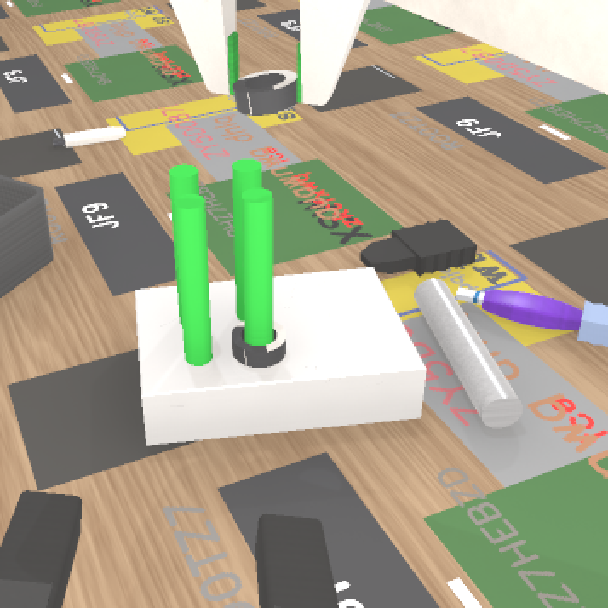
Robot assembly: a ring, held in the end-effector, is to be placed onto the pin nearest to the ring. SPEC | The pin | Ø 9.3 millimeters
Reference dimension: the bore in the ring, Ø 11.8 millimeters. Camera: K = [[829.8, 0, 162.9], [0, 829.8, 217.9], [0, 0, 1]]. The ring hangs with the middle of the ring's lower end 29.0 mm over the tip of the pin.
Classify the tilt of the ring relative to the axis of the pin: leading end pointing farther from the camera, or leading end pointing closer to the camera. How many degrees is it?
3 degrees closer
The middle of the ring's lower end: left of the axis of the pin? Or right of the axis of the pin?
right
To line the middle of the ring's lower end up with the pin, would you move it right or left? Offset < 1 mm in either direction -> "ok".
left
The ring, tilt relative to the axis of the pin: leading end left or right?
right
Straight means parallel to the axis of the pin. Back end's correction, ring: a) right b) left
a
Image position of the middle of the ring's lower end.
[268, 103]
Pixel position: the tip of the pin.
[257, 195]
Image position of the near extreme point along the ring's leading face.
[268, 115]
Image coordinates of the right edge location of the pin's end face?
[272, 195]
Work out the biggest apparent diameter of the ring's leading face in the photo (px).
65
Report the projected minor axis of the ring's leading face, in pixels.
22
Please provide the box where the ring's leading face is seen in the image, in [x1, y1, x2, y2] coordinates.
[236, 92, 300, 116]
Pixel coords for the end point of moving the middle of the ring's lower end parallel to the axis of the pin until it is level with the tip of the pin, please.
[268, 194]
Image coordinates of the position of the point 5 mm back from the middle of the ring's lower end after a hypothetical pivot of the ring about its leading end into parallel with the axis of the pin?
[268, 87]
